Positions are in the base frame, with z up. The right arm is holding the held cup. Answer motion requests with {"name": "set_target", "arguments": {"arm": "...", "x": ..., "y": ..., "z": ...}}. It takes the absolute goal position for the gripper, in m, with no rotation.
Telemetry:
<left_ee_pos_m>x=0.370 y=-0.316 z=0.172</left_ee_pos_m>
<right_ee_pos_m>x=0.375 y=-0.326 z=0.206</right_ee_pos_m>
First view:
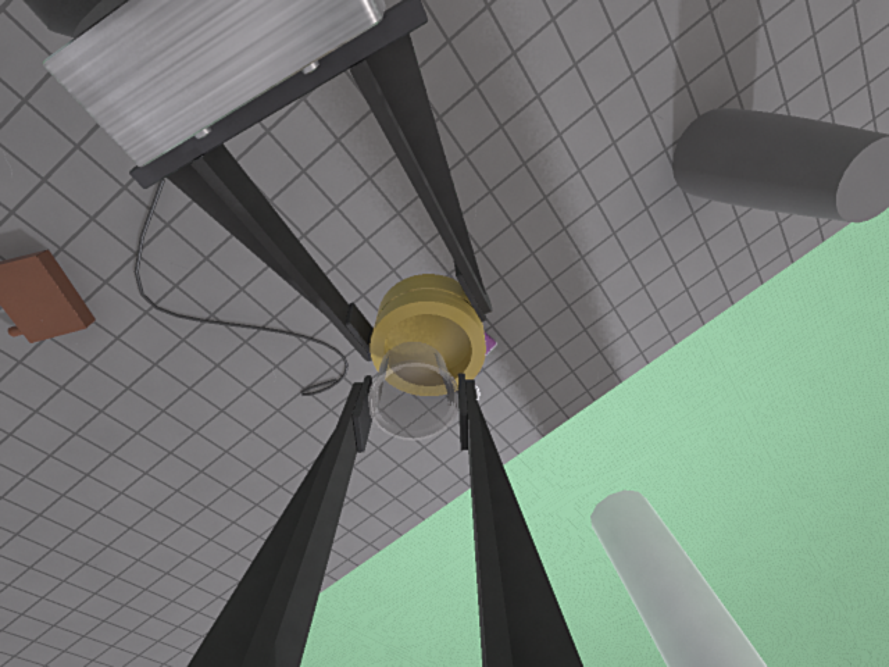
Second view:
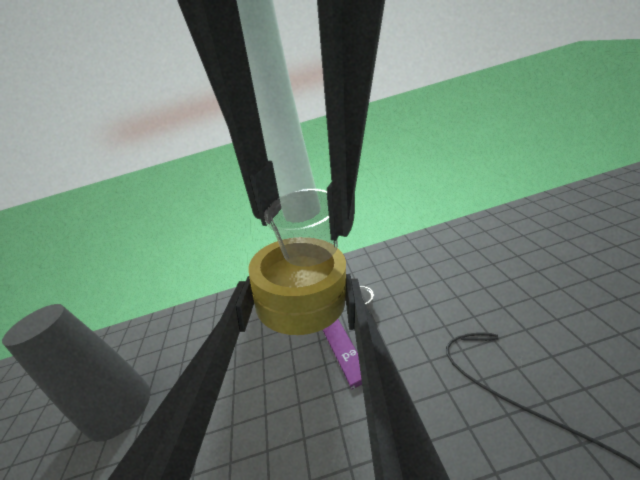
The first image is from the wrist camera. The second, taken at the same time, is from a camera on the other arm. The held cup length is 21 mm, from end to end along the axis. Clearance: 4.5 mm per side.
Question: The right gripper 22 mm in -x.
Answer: {"name": "set_target", "arguments": {"arm": "right", "x": 0.353, "y": -0.326, "z": 0.206}}
